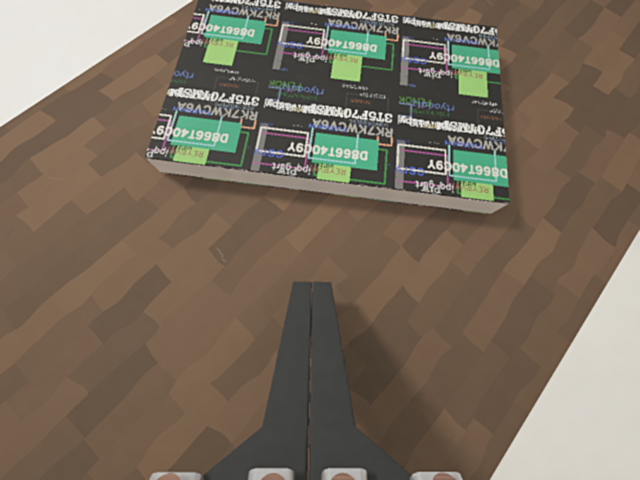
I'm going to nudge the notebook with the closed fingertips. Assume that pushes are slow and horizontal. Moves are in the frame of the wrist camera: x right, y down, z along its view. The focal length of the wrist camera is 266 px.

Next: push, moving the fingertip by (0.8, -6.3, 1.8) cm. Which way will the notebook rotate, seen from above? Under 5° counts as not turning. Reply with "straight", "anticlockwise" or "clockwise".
straight

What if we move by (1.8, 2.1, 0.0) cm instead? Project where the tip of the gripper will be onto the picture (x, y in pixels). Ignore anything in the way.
(362, 357)
